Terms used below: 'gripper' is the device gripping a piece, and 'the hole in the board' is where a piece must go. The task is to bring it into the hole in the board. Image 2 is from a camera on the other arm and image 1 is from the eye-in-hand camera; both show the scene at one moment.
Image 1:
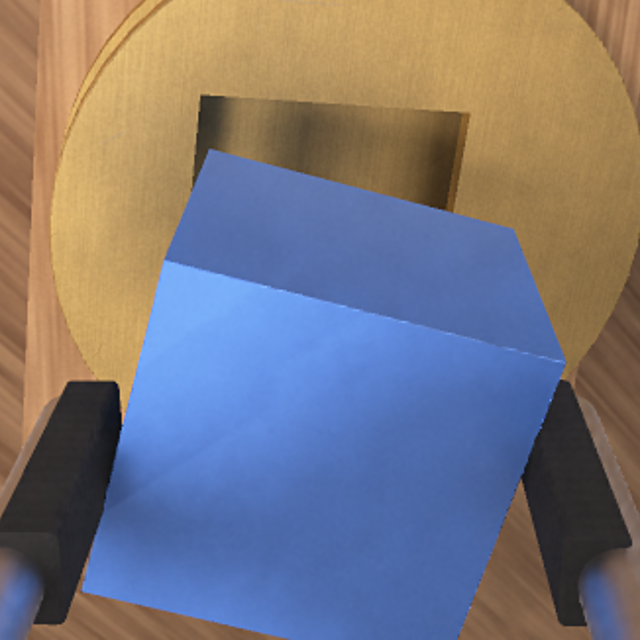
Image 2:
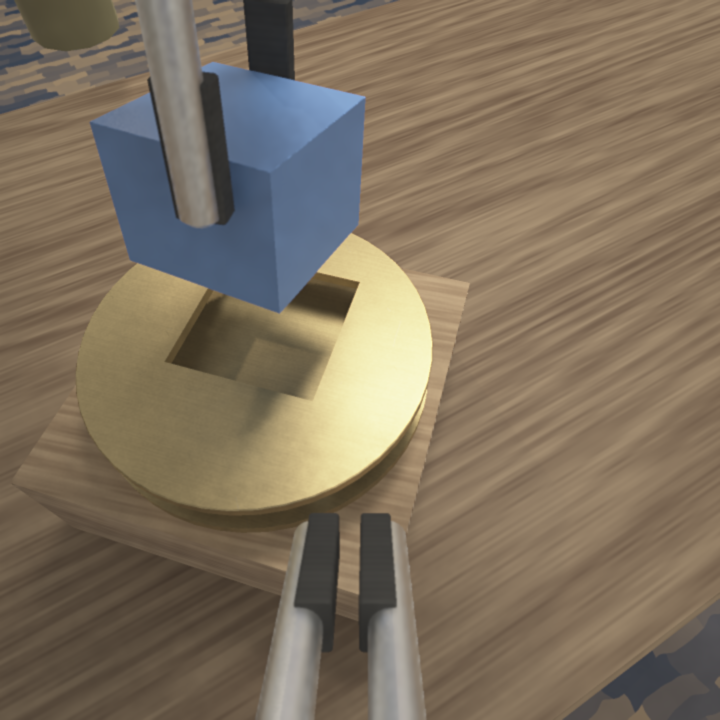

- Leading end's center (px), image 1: (321, 324)
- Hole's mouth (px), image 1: (322, 230)
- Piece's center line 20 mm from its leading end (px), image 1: (318, 386)
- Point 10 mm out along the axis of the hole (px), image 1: (331, 251)
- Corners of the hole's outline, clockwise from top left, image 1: (200, 94), (470, 112), (429, 349), (177, 346)
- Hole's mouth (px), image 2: (267, 319)
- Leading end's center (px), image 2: (250, 241)
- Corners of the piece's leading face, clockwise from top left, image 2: (130, 260), (228, 186), (358, 225), (279, 314)
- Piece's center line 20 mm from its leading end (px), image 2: (245, 187)
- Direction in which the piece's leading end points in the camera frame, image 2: [-0.05, 0.70, 0.71]
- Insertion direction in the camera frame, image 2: [0.00, 0.55, 0.83]
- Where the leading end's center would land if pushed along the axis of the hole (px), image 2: (265, 306)
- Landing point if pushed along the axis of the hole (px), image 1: (293, 242)
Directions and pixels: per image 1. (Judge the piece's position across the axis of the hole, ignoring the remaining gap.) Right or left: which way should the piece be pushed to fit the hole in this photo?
It should be pushed to the right.
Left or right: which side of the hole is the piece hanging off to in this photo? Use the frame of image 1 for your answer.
left
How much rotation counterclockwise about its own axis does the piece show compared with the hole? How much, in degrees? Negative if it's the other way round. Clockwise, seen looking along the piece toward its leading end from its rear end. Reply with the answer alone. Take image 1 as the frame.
-8
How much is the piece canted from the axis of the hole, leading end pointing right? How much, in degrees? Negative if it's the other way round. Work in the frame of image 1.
10
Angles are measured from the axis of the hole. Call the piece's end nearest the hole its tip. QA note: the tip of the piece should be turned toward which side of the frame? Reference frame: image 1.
Left
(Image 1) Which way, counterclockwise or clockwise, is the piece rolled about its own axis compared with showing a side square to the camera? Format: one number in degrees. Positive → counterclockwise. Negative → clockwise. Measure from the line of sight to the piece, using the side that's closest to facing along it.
-13
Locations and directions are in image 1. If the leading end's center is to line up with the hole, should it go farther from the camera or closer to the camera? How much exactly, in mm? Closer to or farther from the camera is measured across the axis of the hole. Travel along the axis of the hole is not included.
0.2 mm closer
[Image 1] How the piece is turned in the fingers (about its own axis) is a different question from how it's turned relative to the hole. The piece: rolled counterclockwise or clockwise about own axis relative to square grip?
Clockwise
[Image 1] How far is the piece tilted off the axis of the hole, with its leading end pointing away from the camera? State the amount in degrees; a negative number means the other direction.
5
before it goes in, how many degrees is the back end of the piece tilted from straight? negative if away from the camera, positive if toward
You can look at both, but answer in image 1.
+5°
